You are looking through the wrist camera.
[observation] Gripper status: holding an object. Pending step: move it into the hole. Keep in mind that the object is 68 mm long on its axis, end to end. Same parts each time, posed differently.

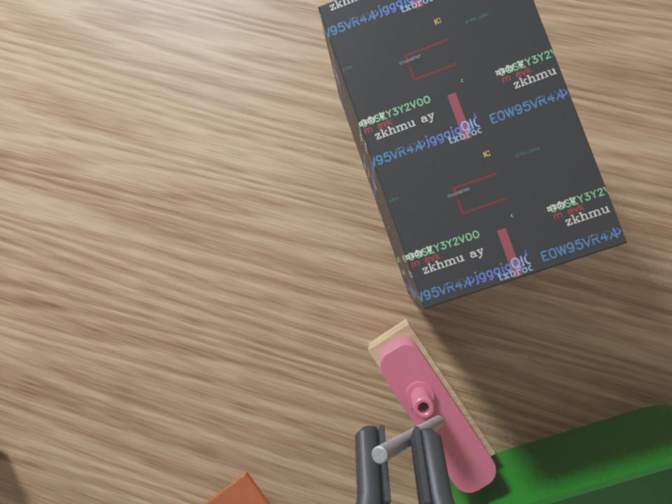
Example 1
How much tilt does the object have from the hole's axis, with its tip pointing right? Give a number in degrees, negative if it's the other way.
15
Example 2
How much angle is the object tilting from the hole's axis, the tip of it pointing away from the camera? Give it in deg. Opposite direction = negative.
18
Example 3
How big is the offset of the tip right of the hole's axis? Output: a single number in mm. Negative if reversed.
4.1
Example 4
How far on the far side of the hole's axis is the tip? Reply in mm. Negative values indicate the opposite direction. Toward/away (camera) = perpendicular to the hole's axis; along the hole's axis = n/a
3.8
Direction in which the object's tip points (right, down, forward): [0.44, 0.21, 0.87]
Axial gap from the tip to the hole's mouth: 7.5 mm

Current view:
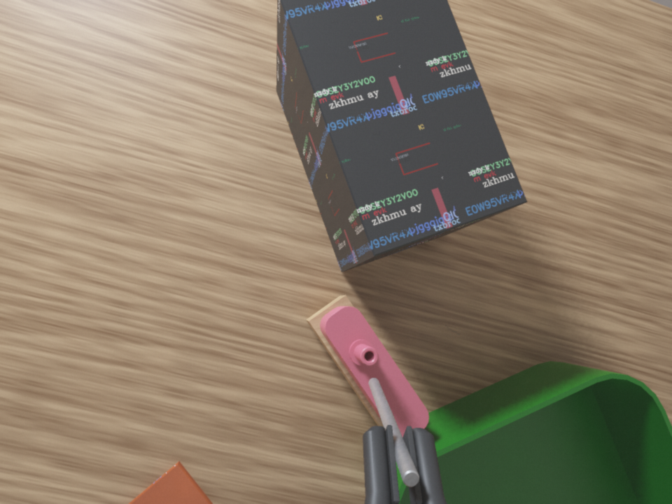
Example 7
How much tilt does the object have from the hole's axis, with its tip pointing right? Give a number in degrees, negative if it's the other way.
5
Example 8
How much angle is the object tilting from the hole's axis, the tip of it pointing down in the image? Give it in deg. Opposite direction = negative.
-10
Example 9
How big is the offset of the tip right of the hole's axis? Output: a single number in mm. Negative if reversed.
-2.2
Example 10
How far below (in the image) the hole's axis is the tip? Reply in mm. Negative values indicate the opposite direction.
8.4
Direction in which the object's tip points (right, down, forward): [-0.04, -0.05, 1.00]
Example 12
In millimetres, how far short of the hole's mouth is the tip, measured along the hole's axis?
Hard to tell from nearly end-on: probably 14 to 35 mm. A look from the side would help.

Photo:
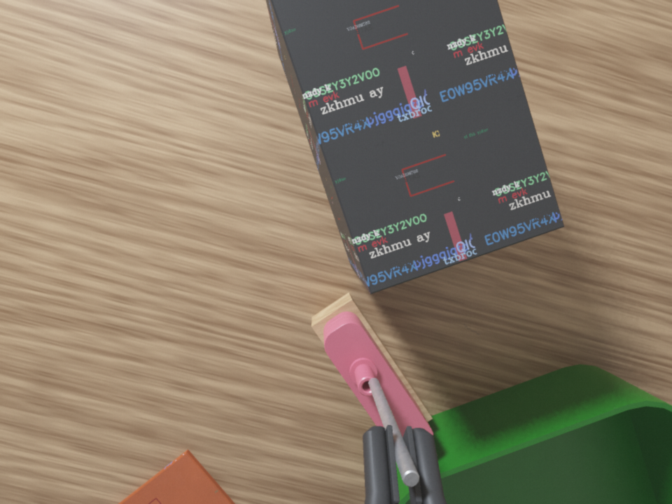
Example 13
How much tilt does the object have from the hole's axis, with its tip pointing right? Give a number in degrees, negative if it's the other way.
-1
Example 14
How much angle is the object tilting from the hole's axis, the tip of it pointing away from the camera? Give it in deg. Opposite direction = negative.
1
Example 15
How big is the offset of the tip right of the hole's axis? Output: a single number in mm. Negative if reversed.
2.8
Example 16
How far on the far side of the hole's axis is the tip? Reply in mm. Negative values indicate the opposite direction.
-2.2
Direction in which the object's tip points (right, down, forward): [-0.04, -0.05, 1.00]
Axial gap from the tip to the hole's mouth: 3.1 mm

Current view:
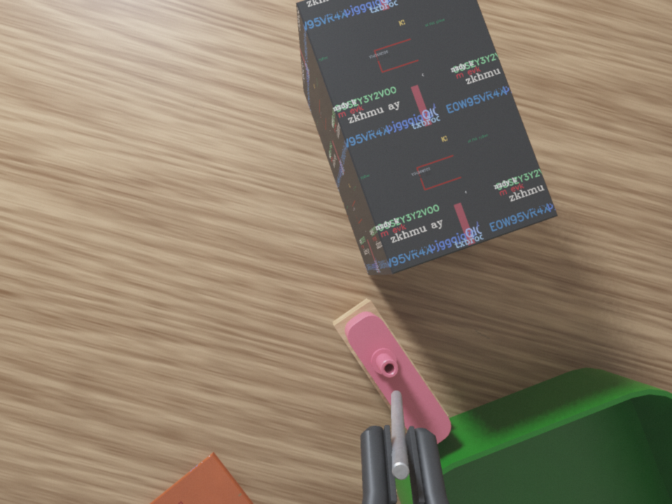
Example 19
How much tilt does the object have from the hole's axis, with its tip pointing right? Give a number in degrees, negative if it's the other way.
9
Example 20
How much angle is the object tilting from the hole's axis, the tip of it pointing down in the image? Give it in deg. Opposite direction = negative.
0
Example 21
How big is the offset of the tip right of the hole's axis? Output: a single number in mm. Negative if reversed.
-0.5
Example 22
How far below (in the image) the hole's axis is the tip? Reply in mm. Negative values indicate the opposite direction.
6.4
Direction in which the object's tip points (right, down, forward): [0.13, 0.05, 0.99]
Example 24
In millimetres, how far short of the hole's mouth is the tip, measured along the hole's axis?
Hard to tell from nearly end-on: probably 17 to 38 mm. A look from the side would help.

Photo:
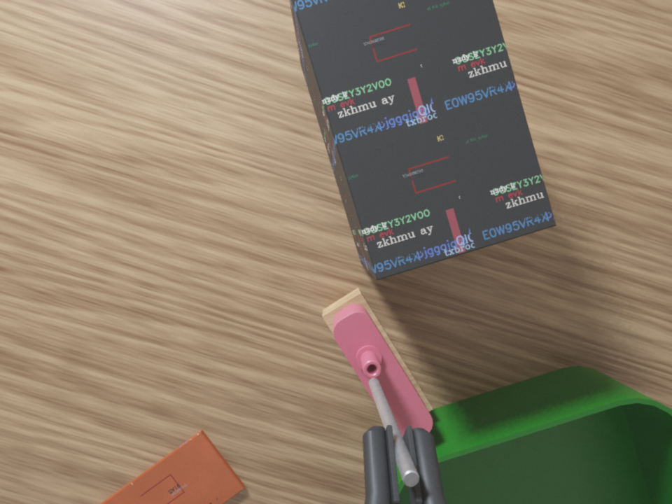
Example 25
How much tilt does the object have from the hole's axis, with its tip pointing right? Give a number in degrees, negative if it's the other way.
-2
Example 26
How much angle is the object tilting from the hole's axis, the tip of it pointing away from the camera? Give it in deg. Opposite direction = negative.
-1
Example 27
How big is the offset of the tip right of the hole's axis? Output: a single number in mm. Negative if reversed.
-1.0
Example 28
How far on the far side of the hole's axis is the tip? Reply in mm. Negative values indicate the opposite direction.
-0.9
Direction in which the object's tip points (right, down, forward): [-0.04, -0.05, 1.00]
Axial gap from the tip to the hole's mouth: 18.1 mm
